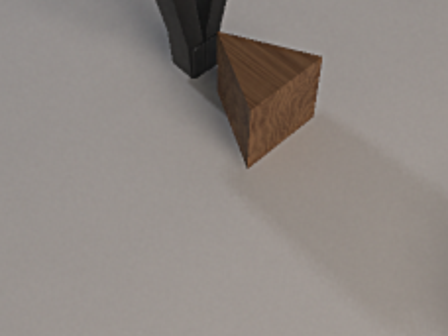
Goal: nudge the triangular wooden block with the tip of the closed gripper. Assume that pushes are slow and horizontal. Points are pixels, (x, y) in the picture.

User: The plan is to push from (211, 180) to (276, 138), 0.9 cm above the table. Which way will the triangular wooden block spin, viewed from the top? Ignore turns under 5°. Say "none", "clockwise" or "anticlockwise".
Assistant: anticlockwise
